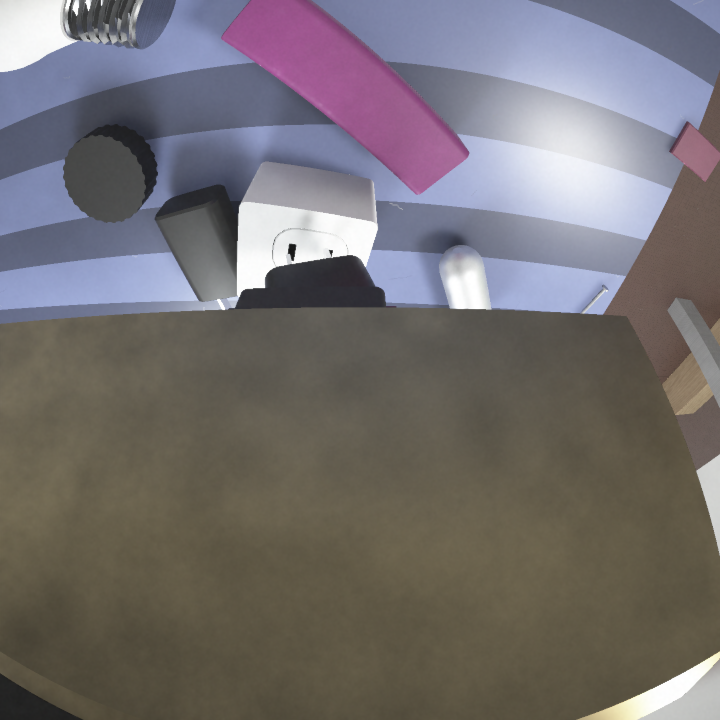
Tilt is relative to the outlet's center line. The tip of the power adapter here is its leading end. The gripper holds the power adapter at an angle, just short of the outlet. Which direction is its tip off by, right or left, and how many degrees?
Left, 12 degrees
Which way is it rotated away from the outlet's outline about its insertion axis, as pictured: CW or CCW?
CCW
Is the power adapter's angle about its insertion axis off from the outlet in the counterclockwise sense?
Yes.
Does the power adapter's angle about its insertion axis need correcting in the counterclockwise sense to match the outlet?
No.
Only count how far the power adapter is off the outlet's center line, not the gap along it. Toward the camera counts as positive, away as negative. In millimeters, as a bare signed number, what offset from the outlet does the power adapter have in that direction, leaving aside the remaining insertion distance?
2
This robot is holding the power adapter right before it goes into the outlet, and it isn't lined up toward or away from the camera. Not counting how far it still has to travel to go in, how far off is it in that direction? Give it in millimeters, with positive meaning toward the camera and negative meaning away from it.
+2 mm
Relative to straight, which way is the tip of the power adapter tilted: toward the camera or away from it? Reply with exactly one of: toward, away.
away
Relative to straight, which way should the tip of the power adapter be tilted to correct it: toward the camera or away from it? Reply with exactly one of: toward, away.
toward
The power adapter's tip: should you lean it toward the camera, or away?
toward
